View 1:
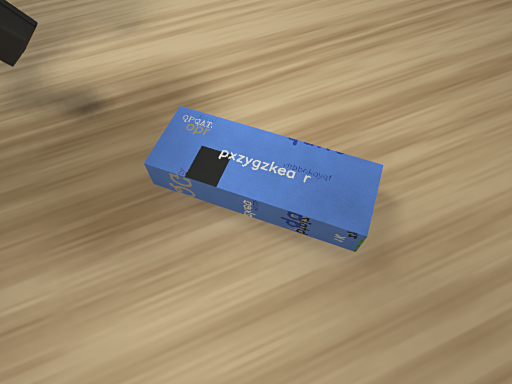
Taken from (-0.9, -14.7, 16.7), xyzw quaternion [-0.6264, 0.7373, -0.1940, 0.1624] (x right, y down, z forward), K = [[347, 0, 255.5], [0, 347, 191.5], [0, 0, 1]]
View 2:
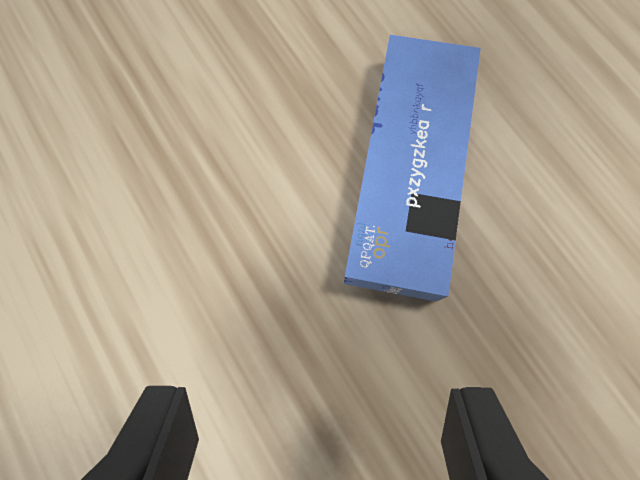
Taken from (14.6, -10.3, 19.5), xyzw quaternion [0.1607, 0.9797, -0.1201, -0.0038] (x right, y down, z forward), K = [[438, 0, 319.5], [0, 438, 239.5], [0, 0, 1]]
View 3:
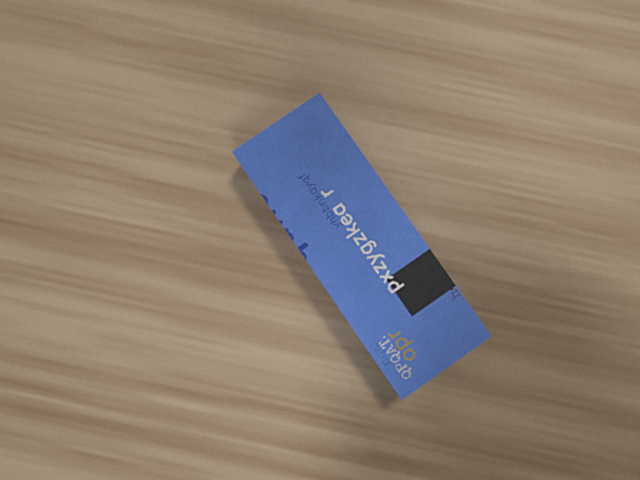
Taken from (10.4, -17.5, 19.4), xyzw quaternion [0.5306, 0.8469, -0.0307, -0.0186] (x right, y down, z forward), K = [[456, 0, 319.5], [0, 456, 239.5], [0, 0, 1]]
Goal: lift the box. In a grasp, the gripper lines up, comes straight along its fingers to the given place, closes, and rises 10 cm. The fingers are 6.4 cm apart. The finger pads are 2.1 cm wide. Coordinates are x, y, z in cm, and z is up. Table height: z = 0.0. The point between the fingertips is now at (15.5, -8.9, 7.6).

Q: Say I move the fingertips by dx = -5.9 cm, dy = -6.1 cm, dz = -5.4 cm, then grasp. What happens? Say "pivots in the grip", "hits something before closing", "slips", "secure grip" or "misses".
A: secure grip

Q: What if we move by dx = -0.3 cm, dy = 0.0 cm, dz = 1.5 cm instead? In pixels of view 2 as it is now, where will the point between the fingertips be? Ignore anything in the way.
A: (326, 420)

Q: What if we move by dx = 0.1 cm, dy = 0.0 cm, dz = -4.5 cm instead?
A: (320, 395)

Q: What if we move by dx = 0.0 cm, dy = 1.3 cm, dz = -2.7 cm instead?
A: (334, 444)

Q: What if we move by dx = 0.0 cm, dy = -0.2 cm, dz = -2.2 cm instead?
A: (319, 398)

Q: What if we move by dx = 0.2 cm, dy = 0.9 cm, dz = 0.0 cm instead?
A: (320, 452)

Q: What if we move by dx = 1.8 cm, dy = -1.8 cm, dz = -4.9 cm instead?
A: (262, 360)
